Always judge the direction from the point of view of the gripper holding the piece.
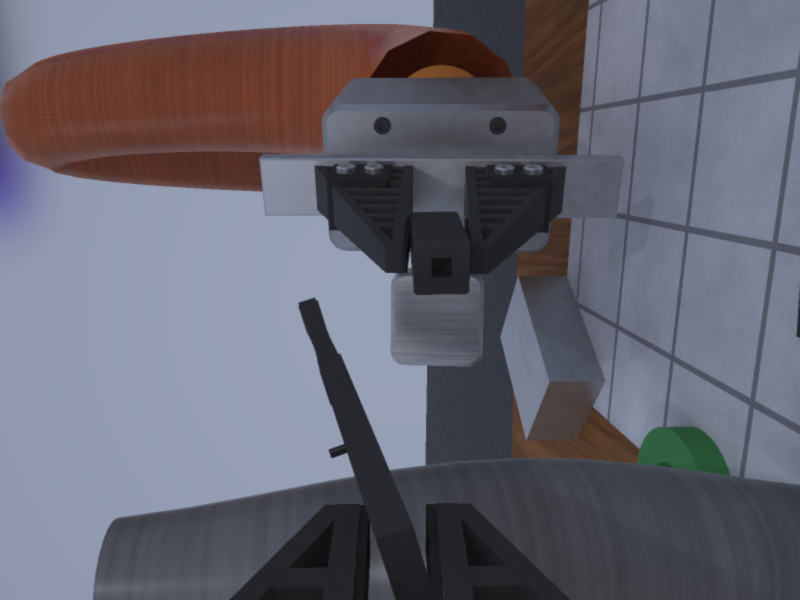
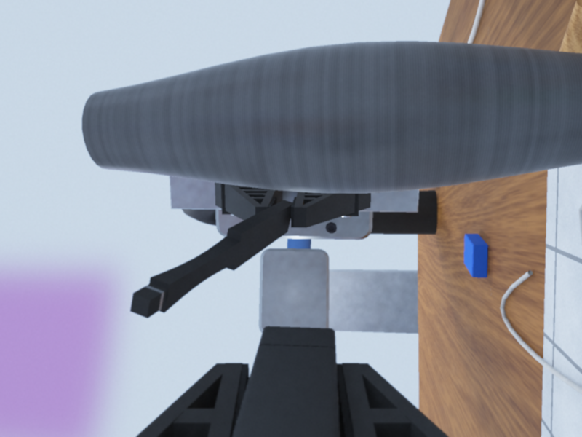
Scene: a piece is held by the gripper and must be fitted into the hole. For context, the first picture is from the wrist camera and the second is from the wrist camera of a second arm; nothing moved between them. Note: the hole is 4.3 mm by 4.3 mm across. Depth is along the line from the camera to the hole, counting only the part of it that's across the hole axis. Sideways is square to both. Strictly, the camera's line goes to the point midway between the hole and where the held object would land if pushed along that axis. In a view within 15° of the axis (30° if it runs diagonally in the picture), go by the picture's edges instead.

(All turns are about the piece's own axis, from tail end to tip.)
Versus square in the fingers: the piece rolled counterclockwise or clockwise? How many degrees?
14 degrees counterclockwise
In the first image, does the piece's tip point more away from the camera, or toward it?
Away
